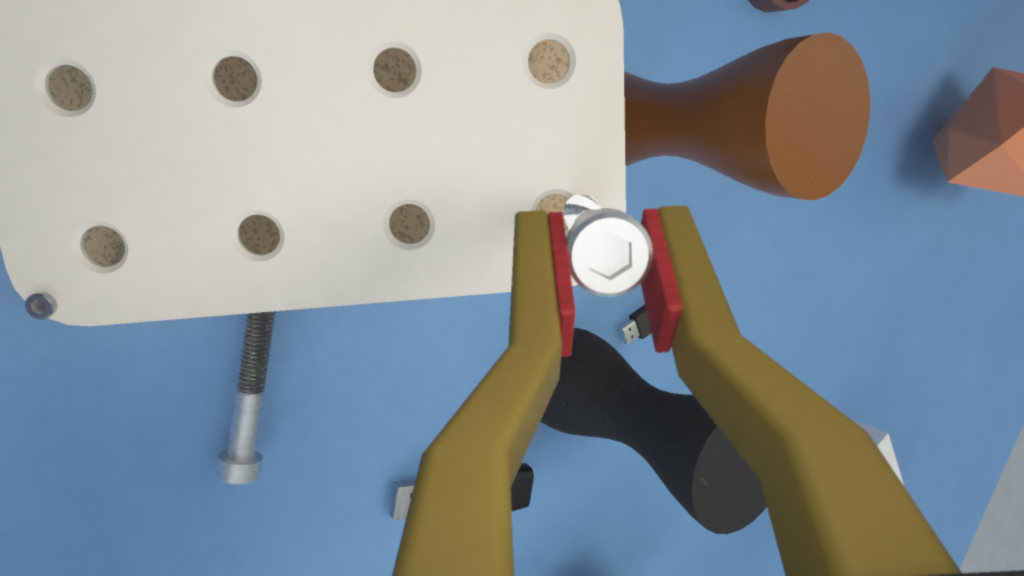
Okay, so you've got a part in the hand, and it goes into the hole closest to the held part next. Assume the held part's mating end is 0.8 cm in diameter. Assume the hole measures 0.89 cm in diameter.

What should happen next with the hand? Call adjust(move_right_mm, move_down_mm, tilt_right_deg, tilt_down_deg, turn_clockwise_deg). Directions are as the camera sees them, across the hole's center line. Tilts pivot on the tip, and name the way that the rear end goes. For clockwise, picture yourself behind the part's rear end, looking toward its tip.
adjust(-5.5, 0.6, 7, 2, 0)
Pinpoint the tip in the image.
x=581, y=211
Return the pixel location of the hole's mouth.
x=555, y=214
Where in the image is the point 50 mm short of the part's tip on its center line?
x=605, y=249
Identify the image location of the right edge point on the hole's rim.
x=575, y=214
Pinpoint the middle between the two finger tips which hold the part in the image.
x=599, y=233
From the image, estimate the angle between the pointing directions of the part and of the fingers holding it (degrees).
37°
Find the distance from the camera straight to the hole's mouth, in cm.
15.5 cm
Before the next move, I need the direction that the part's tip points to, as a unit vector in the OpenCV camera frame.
[0.02, -0.22, 0.98]
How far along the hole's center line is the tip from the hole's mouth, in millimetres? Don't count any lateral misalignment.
Hard to tell when looking along the axis: probably 0 to 12 mm. A side view would settle it.
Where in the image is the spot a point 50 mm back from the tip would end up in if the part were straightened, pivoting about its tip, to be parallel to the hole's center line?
x=645, y=261
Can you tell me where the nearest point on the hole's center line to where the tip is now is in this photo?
x=556, y=214
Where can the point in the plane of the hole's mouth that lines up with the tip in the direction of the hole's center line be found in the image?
x=580, y=211
